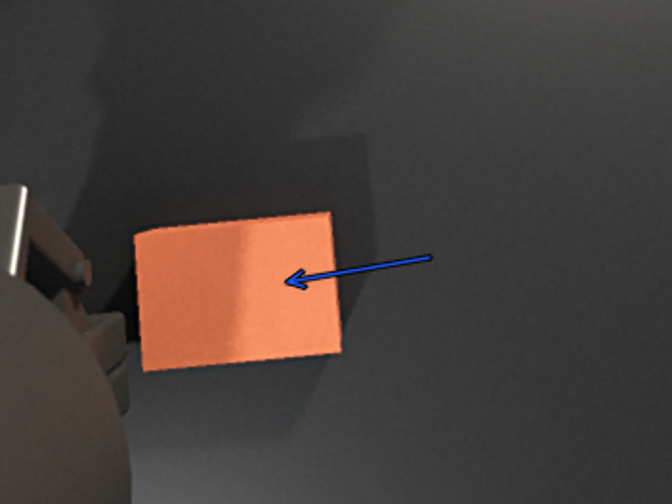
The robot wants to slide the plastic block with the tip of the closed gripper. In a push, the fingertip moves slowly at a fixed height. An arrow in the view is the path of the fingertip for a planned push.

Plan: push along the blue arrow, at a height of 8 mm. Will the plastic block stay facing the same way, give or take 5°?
Yes.
